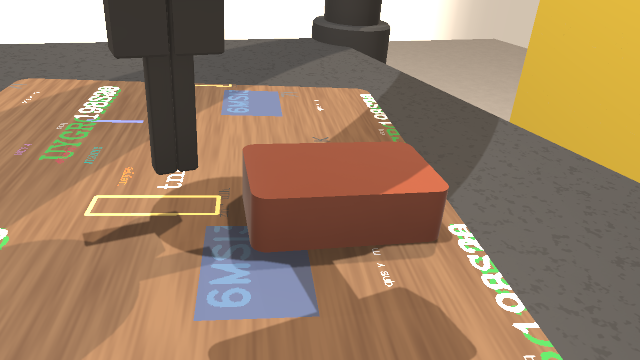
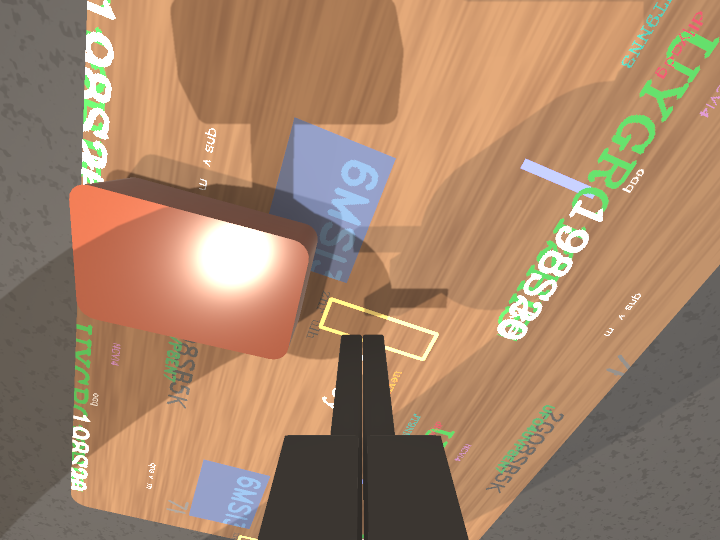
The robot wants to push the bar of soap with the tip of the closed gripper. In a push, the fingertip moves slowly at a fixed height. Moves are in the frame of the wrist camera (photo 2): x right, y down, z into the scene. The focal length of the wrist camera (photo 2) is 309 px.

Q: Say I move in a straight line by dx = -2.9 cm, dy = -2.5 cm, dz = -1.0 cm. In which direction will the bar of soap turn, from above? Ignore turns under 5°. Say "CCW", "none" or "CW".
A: CCW
